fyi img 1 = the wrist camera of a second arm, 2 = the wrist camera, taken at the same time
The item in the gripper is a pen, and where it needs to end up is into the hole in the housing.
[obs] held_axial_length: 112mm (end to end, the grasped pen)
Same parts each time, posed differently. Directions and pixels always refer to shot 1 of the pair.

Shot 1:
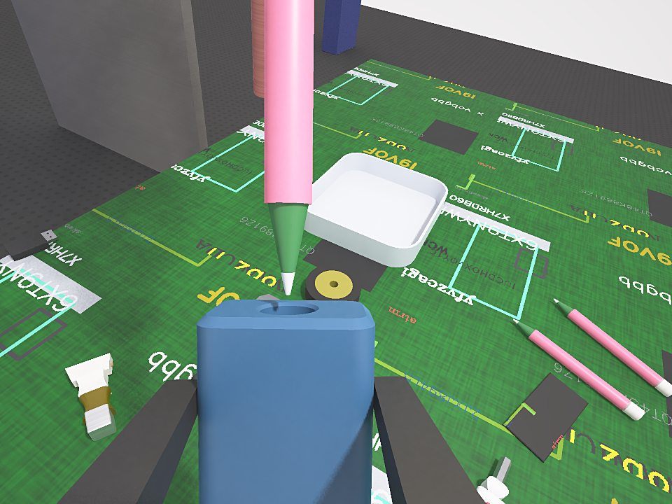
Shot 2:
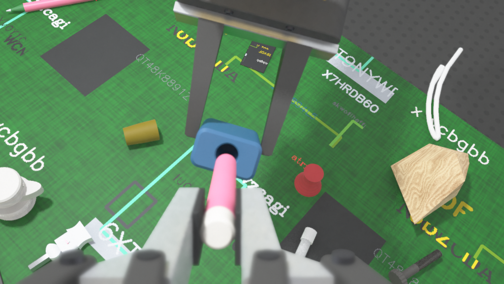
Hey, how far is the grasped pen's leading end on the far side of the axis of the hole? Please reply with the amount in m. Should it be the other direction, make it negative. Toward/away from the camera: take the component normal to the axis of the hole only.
0.0000
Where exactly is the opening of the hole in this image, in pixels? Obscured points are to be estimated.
(287, 308)
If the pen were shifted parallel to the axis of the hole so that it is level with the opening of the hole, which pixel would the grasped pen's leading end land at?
(287, 308)

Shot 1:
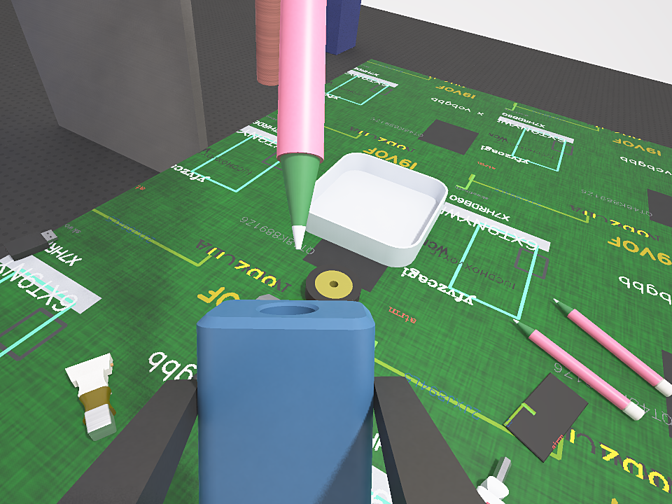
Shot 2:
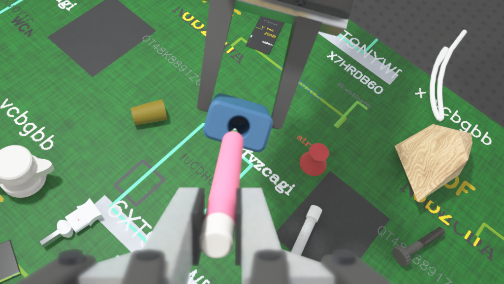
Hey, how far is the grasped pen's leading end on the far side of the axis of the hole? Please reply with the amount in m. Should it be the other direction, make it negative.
-0.0005
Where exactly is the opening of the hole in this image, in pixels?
(287, 308)
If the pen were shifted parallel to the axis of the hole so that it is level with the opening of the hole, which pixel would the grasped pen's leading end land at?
(297, 308)

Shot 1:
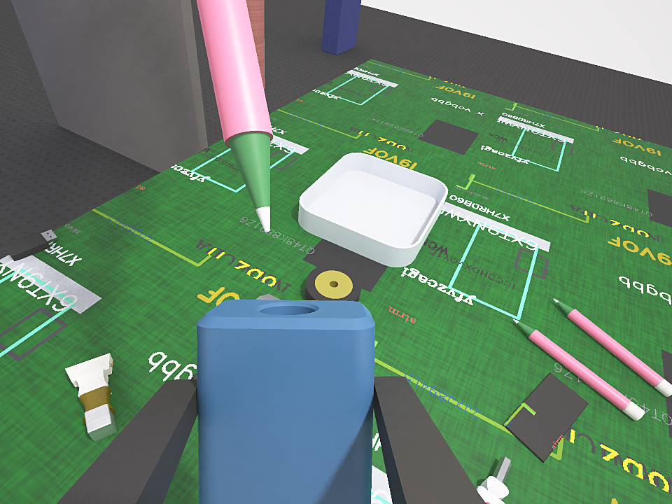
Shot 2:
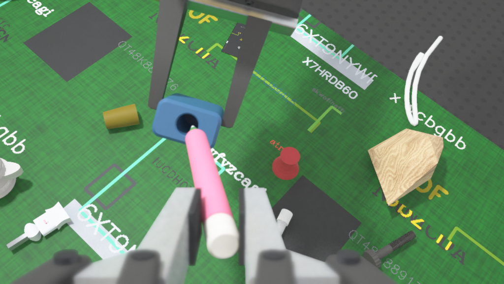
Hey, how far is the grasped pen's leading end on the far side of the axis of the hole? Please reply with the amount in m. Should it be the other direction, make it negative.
-0.0021
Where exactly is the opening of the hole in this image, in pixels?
(287, 308)
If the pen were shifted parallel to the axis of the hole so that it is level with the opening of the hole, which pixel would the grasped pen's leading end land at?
(267, 310)

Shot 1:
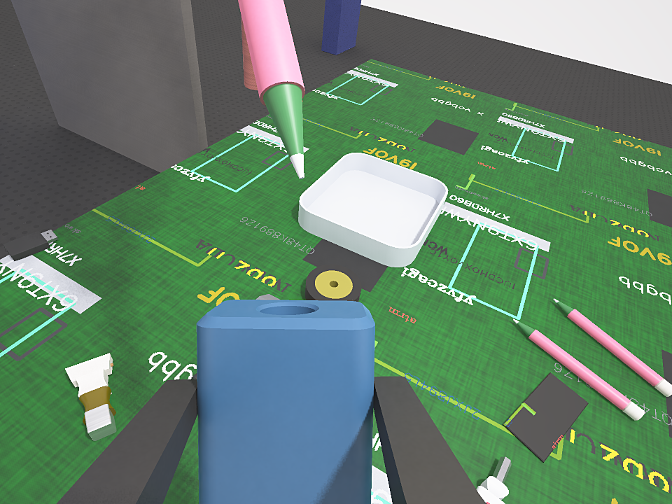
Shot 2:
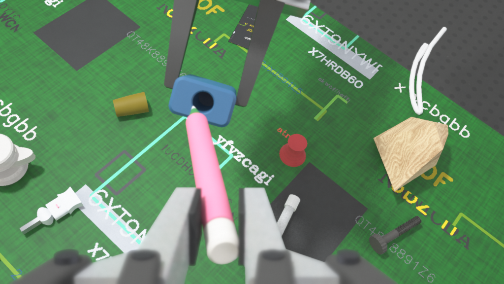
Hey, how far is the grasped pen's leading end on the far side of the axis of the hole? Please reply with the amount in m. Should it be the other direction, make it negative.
0.0004
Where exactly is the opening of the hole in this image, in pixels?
(287, 308)
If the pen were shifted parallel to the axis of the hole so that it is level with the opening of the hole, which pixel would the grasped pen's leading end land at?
(300, 307)
